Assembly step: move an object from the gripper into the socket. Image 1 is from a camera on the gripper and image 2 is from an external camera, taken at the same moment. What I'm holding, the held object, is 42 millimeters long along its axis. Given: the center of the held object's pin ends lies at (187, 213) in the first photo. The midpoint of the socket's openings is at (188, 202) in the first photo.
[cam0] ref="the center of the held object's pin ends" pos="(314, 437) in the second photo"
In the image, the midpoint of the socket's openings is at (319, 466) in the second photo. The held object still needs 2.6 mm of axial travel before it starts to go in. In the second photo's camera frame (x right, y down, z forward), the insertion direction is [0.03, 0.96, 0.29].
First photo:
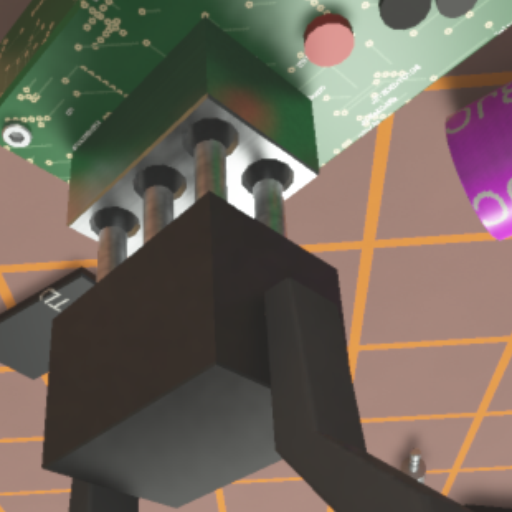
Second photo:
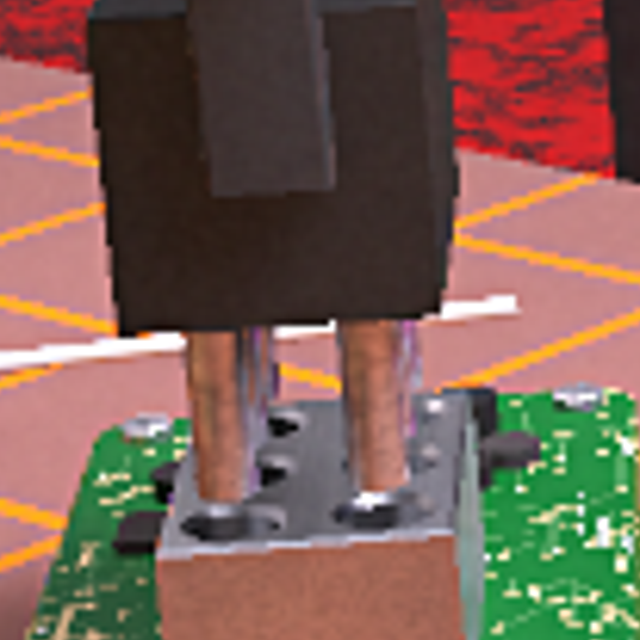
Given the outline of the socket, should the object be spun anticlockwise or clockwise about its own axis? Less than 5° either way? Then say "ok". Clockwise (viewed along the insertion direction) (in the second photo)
ok

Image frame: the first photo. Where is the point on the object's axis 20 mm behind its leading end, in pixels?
(190, 316)

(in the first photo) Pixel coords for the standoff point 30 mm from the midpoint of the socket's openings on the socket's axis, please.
(191, 359)

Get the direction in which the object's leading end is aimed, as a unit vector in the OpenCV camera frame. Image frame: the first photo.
[-0.03, -0.89, 0.46]

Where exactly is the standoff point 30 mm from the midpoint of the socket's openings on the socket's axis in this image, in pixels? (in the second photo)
(285, 124)

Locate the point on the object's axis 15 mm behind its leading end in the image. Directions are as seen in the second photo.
(298, 268)

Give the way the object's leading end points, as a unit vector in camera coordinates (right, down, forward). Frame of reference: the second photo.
[0.02, 0.96, 0.29]

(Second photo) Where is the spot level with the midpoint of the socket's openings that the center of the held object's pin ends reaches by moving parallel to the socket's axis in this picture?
(317, 466)

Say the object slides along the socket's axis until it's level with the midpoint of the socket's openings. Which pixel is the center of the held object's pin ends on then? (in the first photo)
(187, 201)
